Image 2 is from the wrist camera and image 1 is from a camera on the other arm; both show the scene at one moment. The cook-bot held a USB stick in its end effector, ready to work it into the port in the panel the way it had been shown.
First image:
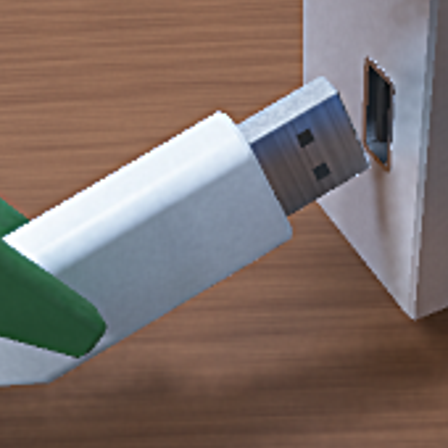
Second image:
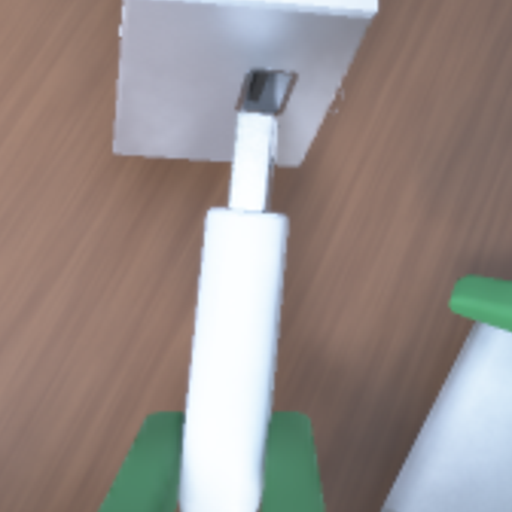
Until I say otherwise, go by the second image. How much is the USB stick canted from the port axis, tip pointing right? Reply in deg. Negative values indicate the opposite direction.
+4
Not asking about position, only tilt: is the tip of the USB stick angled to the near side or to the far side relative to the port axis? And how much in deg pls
near side, 17°
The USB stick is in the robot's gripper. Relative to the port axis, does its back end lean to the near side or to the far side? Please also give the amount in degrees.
far side, 17°
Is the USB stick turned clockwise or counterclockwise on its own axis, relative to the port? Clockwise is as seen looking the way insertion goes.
counterclockwise
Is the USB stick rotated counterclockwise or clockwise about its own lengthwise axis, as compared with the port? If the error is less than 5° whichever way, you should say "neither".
counterclockwise
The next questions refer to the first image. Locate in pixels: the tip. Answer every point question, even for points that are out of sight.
x=347, y=121
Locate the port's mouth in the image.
x=377, y=115
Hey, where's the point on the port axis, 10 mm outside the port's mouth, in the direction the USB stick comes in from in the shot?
x=302, y=141
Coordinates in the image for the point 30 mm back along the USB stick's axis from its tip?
x=124, y=252
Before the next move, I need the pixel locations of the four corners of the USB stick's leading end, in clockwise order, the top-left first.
x=321, y=74, x=338, y=90, x=372, y=167, x=356, y=149
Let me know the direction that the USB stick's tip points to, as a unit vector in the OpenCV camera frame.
[0.86, -0.50, 0.07]
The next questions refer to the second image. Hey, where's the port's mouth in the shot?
x=265, y=92
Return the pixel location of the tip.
x=258, y=117
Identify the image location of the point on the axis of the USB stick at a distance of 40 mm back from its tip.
x=227, y=446
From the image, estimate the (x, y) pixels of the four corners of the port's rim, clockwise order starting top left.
x=254, y=71, x=291, y=74, x=276, y=112, x=241, y=110
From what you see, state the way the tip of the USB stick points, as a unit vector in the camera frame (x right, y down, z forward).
[0.09, -0.98, 0.19]
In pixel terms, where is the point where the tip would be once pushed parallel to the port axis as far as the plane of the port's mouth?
x=259, y=92
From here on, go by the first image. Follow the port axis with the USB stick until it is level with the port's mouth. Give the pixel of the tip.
x=374, y=111
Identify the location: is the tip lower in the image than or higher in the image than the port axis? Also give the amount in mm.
higher, 1 mm
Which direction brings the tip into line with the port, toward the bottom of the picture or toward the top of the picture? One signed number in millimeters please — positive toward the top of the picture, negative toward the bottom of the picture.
-1
